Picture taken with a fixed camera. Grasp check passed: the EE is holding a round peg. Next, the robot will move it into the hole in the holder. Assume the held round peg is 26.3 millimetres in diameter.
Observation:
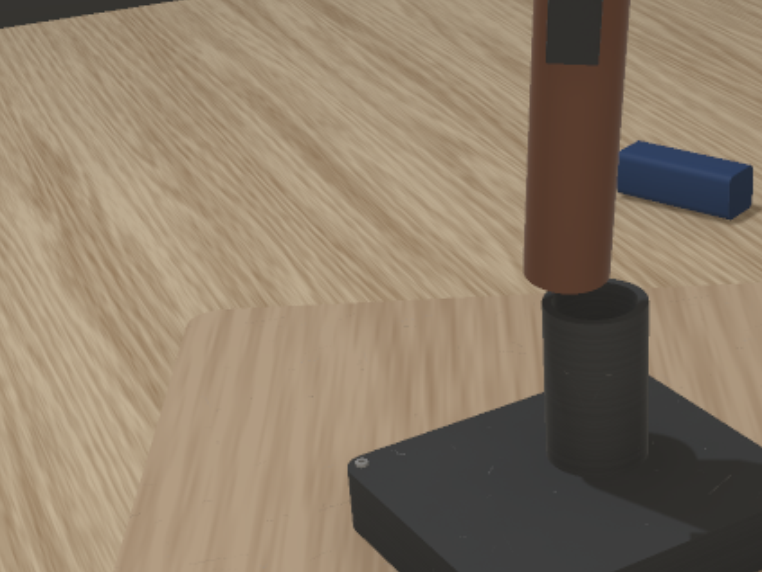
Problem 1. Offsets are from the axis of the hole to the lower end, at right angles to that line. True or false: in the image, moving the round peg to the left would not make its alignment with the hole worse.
False

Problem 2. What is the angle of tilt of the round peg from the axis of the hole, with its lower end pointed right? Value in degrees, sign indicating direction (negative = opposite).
-4

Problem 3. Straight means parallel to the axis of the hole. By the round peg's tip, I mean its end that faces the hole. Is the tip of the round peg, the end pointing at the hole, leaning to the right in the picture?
No

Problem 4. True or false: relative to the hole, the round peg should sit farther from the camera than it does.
True

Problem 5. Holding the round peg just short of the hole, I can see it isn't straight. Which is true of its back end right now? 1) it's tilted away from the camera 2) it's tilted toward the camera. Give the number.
2

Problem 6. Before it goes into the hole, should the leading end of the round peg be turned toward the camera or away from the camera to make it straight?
toward

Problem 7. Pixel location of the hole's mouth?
(595, 300)

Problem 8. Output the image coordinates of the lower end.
(566, 271)

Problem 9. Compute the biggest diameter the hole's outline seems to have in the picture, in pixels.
87 px

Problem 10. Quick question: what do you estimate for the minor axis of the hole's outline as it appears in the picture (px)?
38 px

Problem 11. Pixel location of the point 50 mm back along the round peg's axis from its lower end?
(575, 119)

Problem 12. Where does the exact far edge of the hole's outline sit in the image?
(594, 282)

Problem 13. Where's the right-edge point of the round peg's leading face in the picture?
(610, 272)

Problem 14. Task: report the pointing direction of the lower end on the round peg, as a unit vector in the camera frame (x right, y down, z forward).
[-0.02, 0.81, 0.58]

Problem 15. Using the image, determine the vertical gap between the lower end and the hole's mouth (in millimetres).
11.8 mm

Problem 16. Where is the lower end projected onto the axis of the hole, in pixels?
(594, 265)

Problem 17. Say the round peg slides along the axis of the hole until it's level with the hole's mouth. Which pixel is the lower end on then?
(567, 306)

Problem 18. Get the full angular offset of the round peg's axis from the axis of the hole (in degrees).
7°
